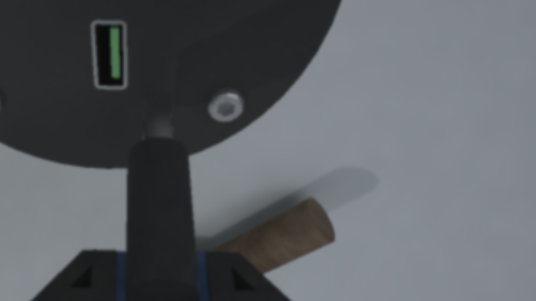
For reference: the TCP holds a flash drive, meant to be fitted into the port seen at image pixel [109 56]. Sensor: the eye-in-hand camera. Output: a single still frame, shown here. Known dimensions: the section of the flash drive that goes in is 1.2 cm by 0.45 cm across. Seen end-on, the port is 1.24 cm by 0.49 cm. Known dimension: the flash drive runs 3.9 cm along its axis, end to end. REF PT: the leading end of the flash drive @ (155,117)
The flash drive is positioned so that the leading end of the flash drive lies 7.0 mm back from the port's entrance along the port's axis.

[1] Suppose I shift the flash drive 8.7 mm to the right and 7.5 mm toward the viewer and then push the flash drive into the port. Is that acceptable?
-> No. That move goes the wrong way. Move the flash drive 8.7 mm to the left and 7.5 mm toward the viewer. Then slide it straight in.

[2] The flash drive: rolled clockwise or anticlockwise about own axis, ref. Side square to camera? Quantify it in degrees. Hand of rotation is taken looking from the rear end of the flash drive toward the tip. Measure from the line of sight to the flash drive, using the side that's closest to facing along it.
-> 5 degrees clockwise
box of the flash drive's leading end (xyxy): [141, 90, 170, 142]
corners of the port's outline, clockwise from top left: (94,23), (123,23), (124,86), (98,86)
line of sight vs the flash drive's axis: 41 degrees
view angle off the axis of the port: 33 degrees
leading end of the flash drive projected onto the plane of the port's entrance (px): (155,93)
